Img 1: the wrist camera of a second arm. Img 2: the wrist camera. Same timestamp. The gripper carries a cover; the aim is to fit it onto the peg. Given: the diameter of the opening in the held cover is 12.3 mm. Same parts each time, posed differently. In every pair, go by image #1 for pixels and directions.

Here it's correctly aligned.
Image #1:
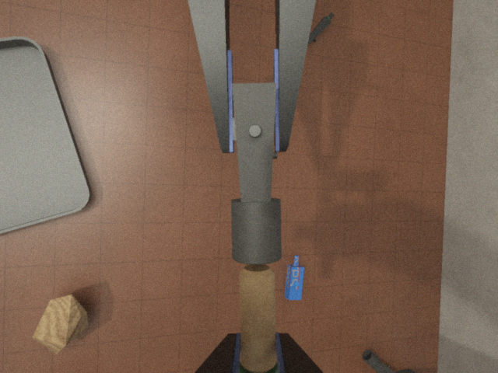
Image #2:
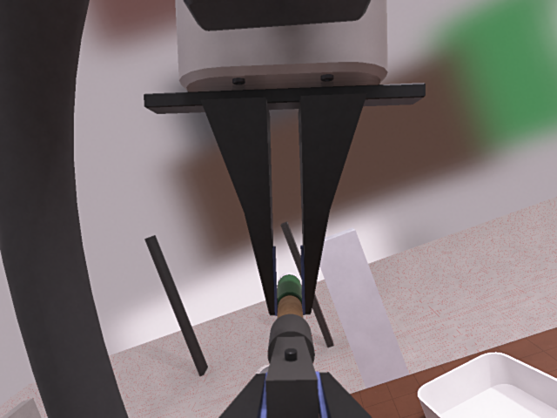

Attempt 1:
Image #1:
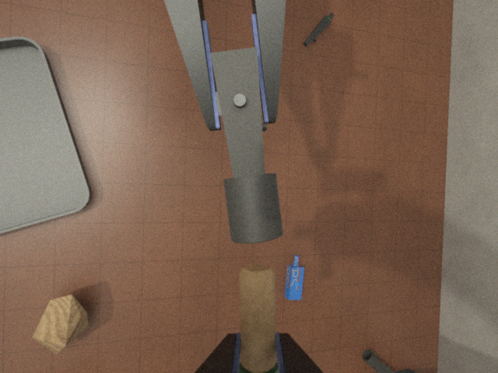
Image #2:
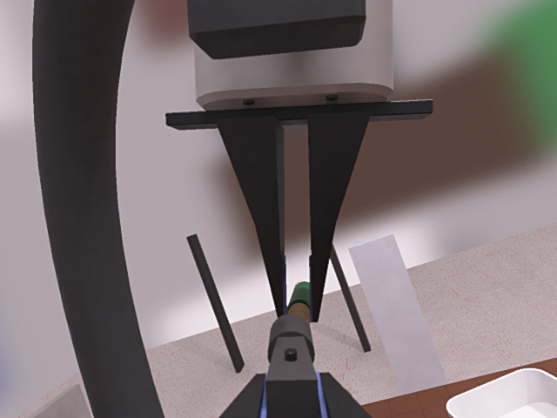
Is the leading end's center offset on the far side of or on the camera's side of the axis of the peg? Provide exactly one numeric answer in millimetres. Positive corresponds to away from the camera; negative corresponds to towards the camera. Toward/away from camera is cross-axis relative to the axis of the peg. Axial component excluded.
-5.6
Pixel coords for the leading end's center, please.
(257, 237)
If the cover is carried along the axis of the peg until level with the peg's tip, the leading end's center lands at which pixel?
(257, 273)
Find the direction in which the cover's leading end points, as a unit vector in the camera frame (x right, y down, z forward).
[0.12, 0.99, 0.05]

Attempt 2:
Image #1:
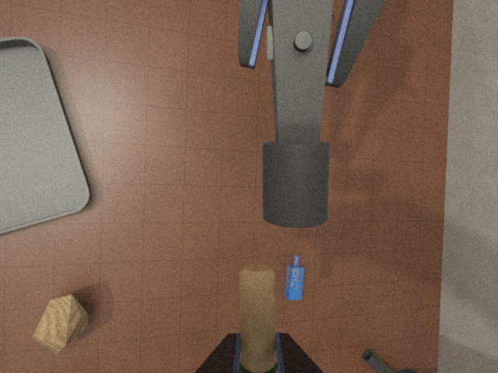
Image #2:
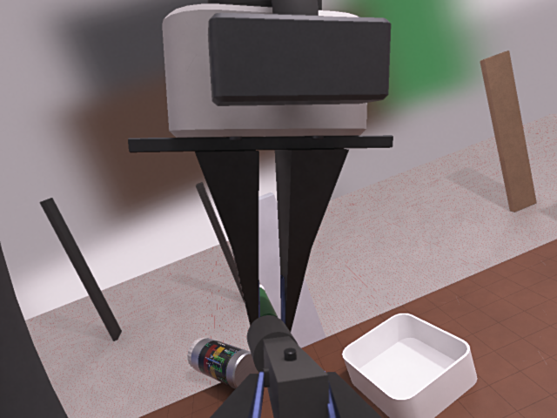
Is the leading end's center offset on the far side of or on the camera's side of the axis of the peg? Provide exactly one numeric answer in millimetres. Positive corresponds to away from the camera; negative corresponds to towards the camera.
-22.2
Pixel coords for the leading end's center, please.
(294, 218)
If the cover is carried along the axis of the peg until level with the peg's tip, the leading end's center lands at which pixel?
(295, 294)
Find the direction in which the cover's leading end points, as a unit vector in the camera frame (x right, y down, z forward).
[0.01, 0.98, 0.19]
